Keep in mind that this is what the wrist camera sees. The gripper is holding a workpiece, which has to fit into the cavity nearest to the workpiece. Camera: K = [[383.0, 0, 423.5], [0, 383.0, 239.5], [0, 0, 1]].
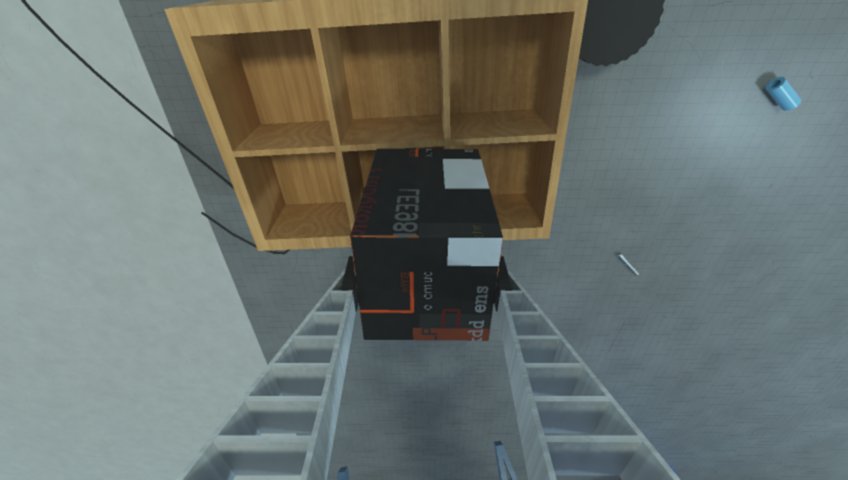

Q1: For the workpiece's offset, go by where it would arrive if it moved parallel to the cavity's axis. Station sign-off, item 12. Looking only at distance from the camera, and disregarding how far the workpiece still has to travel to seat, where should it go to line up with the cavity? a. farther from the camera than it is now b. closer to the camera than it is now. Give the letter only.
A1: a
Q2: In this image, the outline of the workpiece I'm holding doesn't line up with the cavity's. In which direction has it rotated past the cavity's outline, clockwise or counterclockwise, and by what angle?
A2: Clockwise, 3°.
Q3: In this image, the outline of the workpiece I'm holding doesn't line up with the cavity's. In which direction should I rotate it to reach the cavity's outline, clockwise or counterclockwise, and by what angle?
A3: Counterclockwise, 3°.
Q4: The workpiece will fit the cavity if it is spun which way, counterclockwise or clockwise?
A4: counterclockwise
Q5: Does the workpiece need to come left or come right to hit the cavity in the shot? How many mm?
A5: Left, 18 mm
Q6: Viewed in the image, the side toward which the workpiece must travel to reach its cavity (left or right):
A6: Left
